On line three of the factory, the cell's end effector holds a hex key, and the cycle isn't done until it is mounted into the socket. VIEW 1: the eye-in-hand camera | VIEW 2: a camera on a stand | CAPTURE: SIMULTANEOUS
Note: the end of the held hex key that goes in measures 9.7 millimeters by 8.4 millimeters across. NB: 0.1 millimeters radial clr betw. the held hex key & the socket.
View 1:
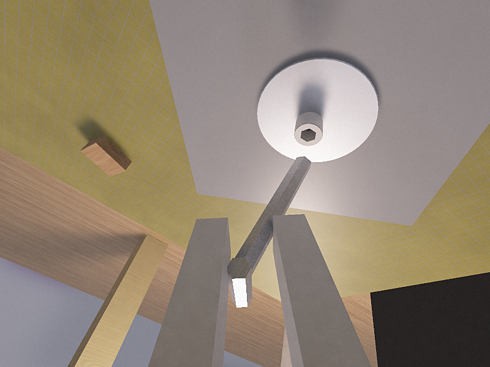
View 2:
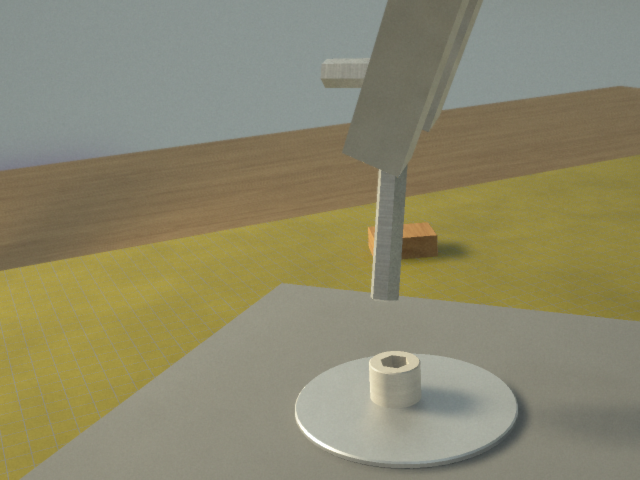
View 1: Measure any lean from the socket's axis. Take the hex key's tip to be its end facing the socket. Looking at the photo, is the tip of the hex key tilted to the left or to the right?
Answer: To the right.

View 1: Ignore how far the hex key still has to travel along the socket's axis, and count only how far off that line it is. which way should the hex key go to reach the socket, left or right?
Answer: right

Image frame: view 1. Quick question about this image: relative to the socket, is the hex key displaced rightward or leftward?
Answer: It's displaced leftward.

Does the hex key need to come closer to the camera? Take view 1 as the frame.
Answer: Yes.

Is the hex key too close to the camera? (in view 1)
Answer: No.
